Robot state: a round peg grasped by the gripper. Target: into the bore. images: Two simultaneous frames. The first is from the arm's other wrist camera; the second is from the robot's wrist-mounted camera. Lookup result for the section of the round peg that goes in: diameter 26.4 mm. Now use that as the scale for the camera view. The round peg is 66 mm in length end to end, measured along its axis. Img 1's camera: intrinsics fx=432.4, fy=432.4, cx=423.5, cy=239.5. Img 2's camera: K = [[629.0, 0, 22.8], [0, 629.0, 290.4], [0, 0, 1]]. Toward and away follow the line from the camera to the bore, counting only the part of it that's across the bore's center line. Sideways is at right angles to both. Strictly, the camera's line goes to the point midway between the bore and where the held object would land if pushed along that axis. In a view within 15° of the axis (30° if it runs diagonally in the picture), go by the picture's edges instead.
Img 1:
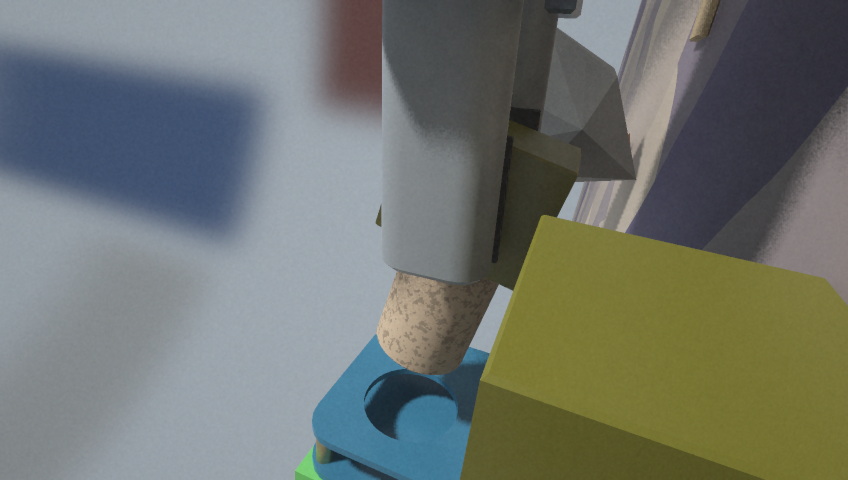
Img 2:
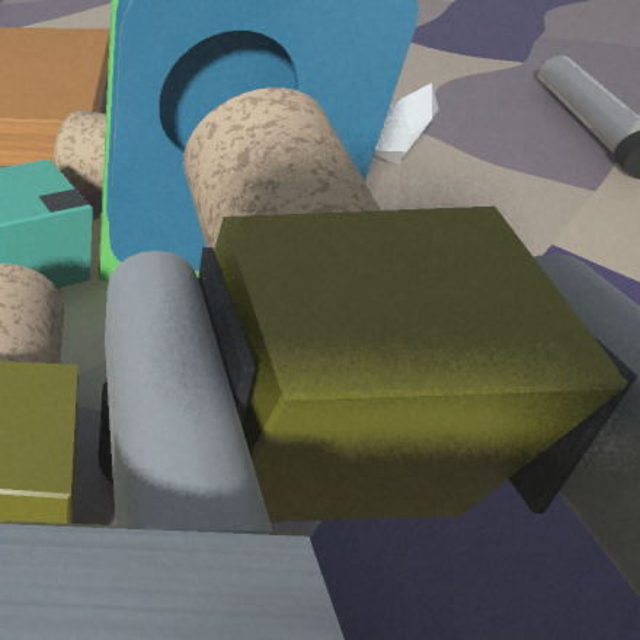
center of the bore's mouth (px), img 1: (411, 402)
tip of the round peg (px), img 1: (418, 345)
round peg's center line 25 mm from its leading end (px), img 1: (447, 276)
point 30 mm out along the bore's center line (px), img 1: (421, 324)
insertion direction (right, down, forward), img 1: [-0.11, 0.90, 0.43]
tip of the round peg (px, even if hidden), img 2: (251, 143)
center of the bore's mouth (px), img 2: (227, 100)
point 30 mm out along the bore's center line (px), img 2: (261, 161)
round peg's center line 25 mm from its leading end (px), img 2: (289, 234)
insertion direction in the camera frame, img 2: [0.05, -0.61, 0.79]
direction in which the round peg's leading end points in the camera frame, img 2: [-0.02, -0.76, 0.65]
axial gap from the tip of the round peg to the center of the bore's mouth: 22 mm
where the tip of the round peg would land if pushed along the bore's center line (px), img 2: (227, 100)
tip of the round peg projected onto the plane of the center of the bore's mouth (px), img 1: (411, 401)

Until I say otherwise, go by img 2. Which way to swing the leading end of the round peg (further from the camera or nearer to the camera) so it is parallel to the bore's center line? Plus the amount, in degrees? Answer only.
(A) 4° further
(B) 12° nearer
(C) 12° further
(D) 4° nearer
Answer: C

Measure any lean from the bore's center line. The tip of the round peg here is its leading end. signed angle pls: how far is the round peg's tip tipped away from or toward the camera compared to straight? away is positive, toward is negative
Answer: -12°
